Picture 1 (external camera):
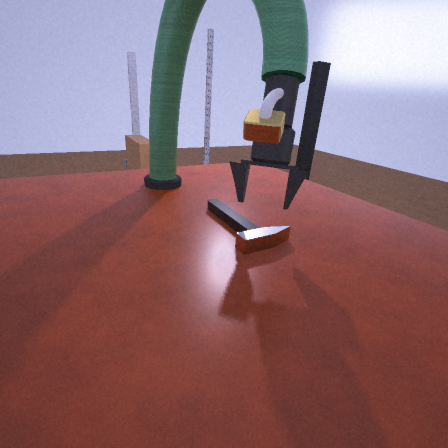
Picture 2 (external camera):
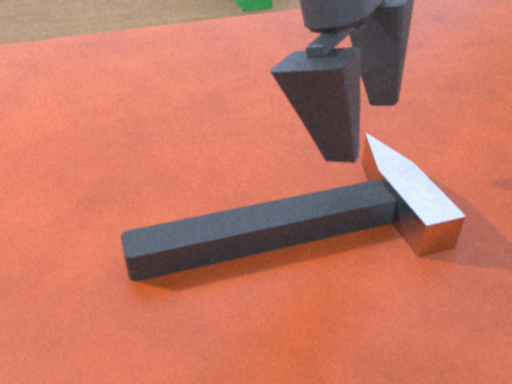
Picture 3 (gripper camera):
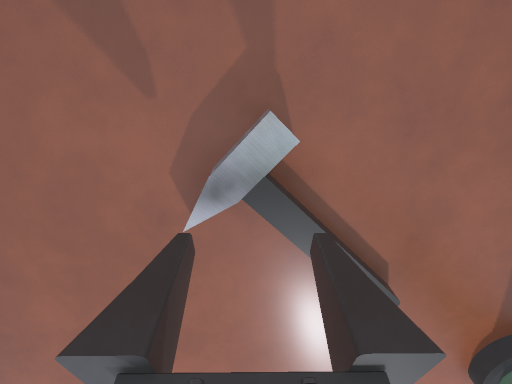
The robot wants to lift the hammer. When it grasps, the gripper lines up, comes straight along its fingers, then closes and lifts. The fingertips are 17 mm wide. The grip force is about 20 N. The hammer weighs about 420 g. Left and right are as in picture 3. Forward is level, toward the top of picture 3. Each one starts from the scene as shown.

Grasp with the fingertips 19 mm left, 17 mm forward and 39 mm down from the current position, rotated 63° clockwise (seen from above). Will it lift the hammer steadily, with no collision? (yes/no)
yes

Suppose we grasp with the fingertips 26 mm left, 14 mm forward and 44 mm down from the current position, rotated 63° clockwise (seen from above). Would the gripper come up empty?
No.

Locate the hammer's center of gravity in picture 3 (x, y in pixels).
(250, 176)

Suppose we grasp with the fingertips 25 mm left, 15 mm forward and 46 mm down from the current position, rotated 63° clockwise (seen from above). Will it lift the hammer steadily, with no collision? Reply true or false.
true

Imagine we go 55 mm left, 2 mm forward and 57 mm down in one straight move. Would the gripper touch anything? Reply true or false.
true

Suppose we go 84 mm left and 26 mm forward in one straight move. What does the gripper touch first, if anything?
Nothing

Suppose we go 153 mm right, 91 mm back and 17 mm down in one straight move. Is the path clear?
Yes

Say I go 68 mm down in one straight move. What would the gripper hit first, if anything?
The hammer

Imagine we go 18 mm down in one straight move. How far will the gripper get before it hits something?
All the way
